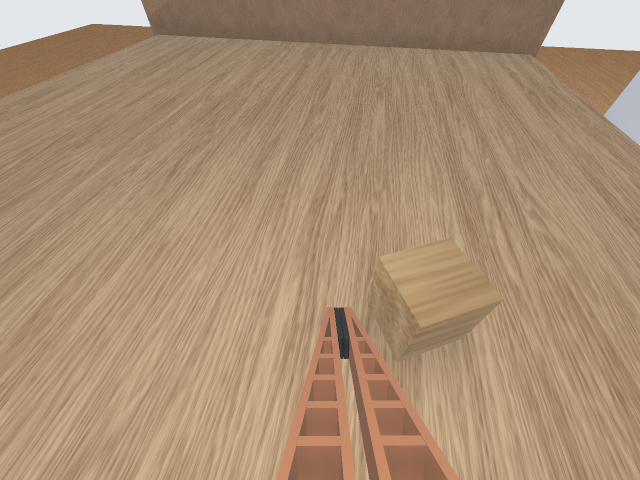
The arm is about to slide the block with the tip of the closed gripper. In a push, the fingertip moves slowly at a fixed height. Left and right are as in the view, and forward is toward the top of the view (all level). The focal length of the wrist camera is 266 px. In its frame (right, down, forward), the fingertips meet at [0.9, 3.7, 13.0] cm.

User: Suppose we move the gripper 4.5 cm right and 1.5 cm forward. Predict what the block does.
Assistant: It slides along with almost no turn.
